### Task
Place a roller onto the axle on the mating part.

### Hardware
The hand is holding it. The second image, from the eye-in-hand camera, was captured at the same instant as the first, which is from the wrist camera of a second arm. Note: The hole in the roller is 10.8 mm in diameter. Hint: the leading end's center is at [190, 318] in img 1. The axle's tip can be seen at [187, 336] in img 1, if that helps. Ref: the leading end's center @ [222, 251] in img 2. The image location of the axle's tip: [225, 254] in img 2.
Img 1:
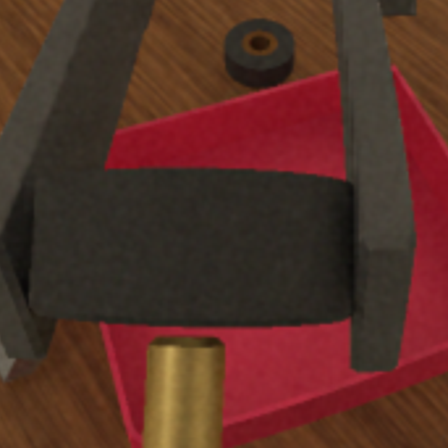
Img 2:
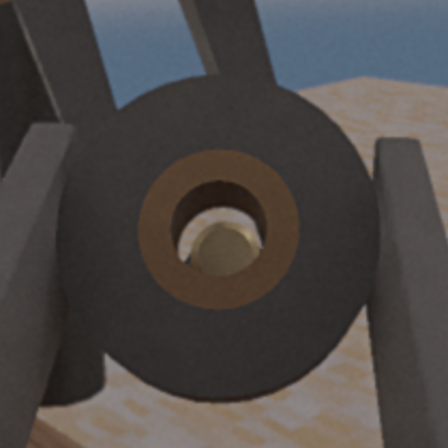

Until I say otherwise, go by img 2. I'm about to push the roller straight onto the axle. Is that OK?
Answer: Yes. It's lined up and straight, so slide it straight on.
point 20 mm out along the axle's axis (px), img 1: [191, 162]
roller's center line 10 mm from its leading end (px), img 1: [193, 230]
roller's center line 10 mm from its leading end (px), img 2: [219, 235]
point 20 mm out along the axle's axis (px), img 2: [222, 228]
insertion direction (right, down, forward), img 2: [-0.03, 0.32, 0.95]
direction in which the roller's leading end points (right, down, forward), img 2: [-0.02, 0.35, 0.94]
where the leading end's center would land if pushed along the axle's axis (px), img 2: [222, 253]
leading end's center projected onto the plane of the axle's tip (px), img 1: [189, 336]
